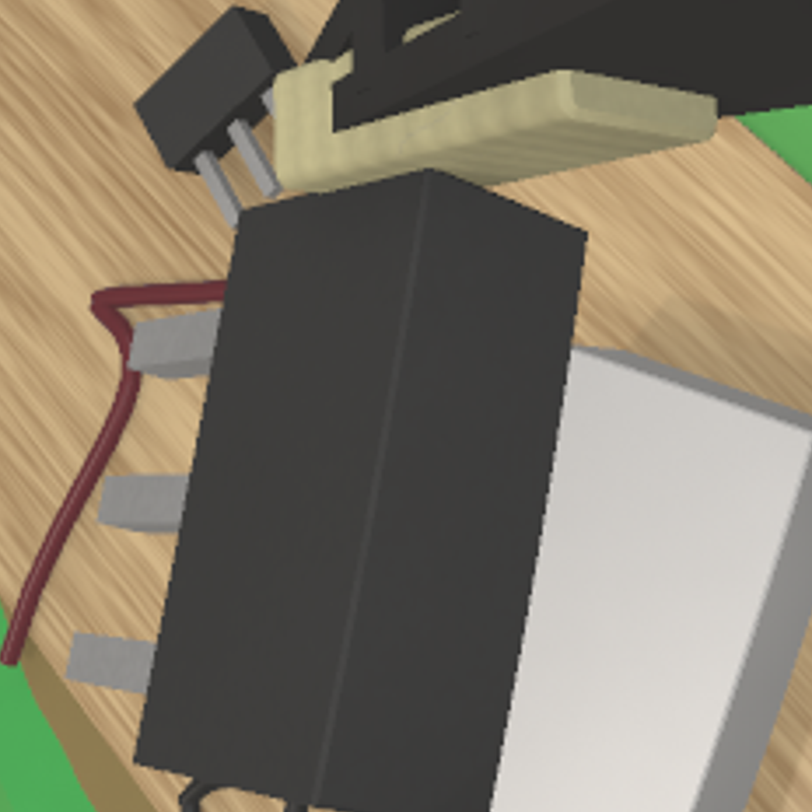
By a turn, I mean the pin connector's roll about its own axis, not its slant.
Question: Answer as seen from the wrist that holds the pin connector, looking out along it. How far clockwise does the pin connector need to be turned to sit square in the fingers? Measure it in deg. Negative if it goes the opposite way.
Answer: -13
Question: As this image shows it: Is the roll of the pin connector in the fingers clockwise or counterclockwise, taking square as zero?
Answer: Clockwise
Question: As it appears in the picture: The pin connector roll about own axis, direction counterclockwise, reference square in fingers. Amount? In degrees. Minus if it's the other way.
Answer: -13
